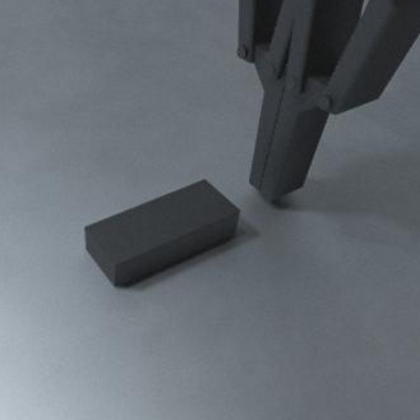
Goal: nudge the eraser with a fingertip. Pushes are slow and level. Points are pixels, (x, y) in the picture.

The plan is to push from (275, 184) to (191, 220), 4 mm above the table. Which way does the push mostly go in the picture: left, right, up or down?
left

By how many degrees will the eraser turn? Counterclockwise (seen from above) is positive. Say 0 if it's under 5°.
0
